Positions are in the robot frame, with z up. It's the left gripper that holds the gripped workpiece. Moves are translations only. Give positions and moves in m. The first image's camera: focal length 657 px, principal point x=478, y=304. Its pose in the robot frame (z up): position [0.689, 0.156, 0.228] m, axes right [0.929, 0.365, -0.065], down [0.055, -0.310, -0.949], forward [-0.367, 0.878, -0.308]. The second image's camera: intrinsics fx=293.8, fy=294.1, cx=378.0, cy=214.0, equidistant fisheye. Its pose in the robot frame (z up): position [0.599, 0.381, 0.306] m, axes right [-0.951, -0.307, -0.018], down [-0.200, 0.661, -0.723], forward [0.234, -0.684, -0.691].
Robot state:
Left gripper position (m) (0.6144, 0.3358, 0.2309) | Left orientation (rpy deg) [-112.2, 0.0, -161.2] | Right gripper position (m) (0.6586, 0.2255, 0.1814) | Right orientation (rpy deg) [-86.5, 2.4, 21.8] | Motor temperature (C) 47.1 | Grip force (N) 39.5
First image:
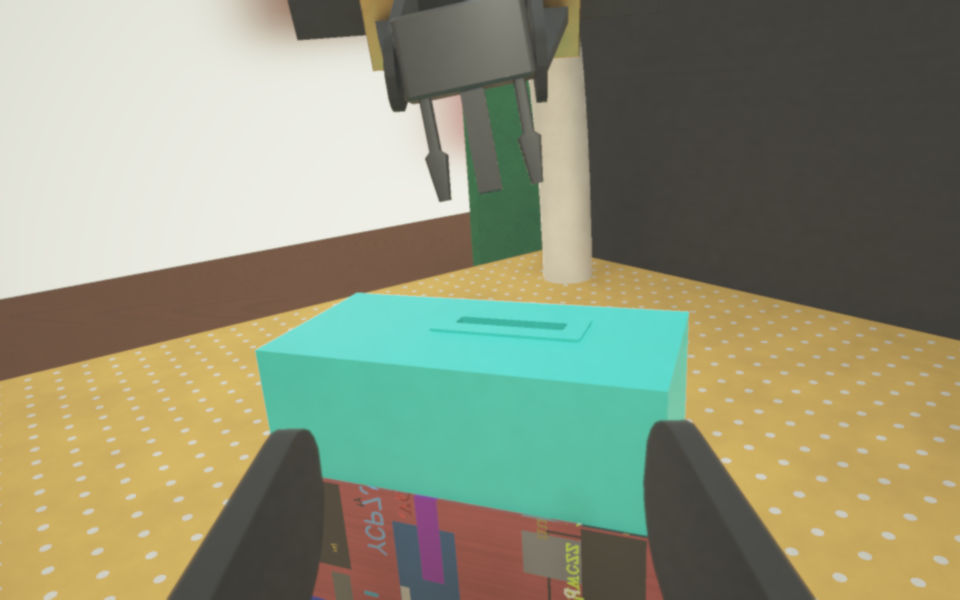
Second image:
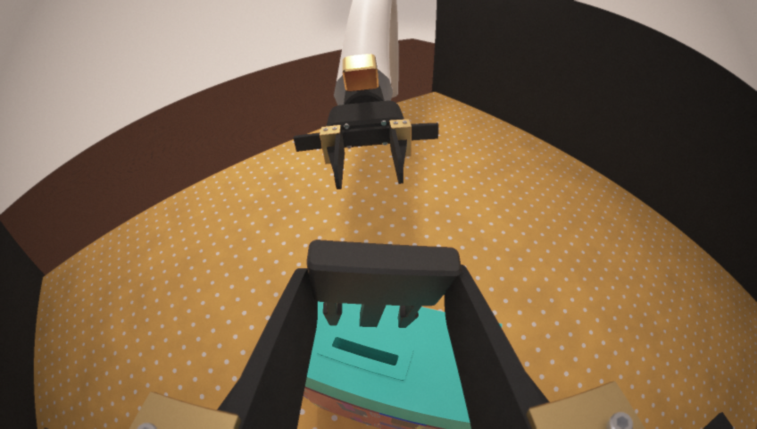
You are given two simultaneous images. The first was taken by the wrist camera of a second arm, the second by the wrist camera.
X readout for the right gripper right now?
0.6586 m

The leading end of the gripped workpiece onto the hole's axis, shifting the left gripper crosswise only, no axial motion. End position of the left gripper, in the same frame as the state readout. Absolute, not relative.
(0.6183, 0.3356, 0.2309)

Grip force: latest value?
39.5 N

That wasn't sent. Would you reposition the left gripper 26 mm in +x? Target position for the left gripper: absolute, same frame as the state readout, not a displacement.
(0.6404, 0.3358, 0.2309)
